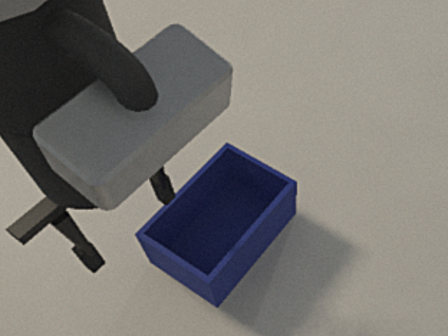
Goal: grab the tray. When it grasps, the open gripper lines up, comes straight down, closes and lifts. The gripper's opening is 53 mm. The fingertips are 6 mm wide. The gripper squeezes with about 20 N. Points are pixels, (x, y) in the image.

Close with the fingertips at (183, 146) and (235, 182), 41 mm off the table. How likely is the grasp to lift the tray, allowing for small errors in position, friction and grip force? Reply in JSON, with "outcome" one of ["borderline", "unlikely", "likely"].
{"outcome": "borderline"}
